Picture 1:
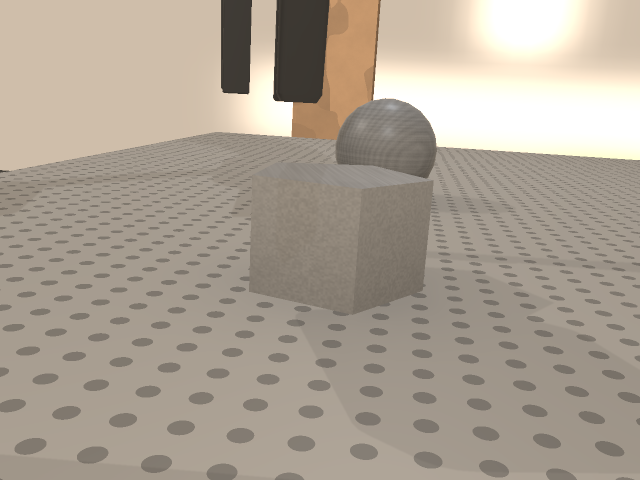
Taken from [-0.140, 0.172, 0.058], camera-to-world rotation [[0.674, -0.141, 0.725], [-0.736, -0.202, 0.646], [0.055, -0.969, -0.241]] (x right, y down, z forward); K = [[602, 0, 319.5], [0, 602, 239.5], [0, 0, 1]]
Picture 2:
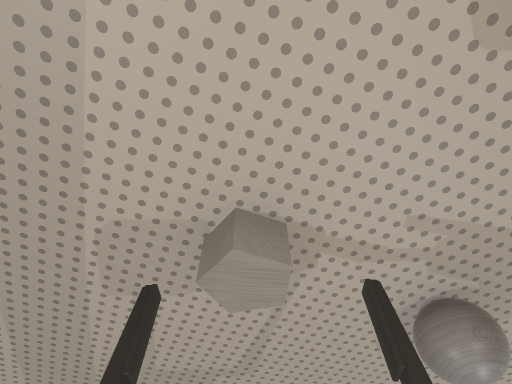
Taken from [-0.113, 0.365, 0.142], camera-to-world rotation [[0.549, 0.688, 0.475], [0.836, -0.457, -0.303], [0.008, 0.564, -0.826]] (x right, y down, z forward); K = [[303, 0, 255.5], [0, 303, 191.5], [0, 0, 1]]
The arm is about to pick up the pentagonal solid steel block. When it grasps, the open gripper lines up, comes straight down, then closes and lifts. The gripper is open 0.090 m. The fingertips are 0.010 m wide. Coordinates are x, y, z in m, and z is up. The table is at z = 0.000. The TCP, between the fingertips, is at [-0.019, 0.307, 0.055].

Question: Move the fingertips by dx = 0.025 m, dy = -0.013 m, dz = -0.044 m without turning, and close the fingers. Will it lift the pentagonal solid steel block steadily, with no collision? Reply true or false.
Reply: true
